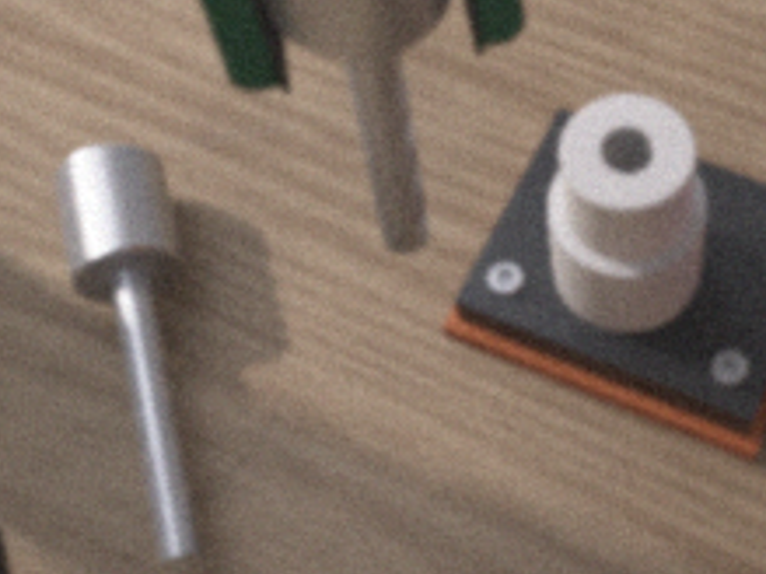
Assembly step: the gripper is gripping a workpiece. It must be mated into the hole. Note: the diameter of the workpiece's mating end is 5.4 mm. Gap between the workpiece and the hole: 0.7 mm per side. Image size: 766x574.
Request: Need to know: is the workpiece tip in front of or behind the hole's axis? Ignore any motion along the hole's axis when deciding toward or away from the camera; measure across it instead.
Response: In front
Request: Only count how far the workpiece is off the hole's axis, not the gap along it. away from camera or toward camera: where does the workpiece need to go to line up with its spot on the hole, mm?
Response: away from camera, 11.6 mm
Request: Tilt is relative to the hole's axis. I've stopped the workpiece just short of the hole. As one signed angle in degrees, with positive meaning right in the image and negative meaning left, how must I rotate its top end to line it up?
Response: -3°
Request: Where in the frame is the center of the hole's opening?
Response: (628, 149)
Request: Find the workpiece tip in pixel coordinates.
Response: (405, 234)
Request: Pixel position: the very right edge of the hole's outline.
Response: (655, 146)
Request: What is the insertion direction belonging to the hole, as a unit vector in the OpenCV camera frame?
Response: [0.00, 0.49, 0.87]
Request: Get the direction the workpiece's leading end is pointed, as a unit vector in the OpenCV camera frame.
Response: [-0.05, 0.49, 0.87]
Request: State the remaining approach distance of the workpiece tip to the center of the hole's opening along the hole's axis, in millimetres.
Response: 6.6 mm
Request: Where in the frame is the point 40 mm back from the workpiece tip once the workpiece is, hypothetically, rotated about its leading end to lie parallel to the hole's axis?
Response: (342, 13)
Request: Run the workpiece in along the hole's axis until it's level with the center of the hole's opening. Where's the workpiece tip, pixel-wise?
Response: (413, 260)
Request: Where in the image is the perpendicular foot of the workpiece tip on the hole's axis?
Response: (629, 120)
